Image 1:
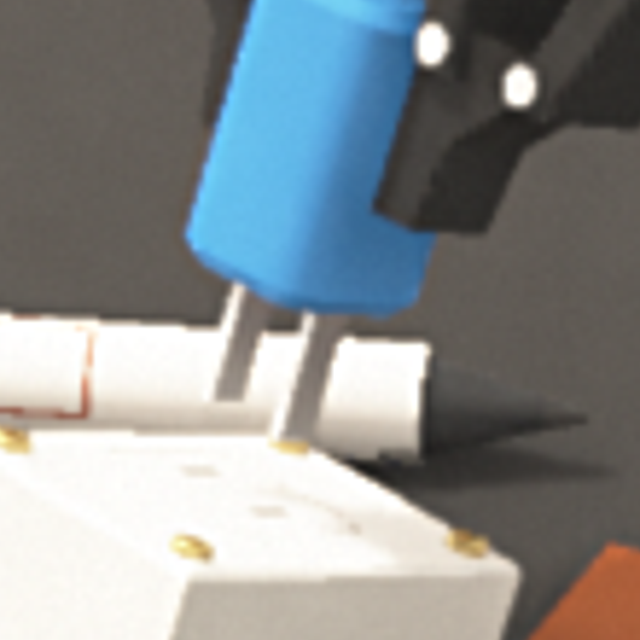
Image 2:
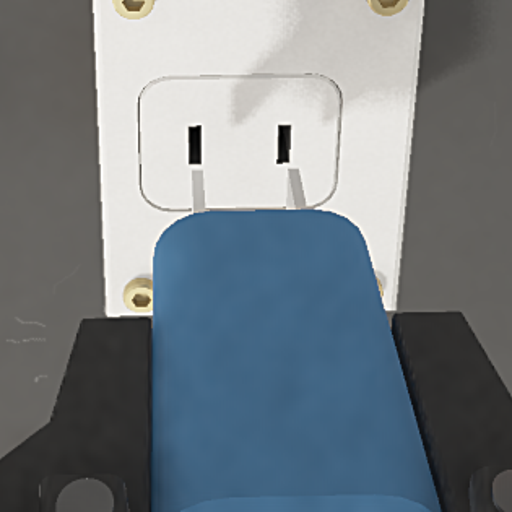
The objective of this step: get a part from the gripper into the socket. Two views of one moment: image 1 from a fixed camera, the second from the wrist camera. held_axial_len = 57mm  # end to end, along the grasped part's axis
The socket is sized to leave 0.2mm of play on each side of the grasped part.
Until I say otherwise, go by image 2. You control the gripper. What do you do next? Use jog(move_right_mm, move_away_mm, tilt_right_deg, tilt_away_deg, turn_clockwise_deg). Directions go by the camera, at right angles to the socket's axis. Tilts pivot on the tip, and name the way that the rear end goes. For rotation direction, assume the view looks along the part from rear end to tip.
jog(0.0, 0.0, 0, 0, 0)
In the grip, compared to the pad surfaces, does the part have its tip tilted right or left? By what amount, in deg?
0°
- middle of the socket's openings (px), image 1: (234, 491)
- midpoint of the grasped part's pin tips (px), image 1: (255, 421)
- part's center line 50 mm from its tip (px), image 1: (368, 45)
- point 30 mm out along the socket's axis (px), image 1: (301, 269)
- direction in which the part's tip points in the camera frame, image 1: [-0.30, 0.91, 0.29]
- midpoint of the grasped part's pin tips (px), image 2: (244, 186)
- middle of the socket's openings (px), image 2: (239, 144)
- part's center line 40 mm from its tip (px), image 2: (277, 447)
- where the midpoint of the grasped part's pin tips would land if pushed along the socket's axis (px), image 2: (239, 144)
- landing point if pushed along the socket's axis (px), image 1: (234, 491)
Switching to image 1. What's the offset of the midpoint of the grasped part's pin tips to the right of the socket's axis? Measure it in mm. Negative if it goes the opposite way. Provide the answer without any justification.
0
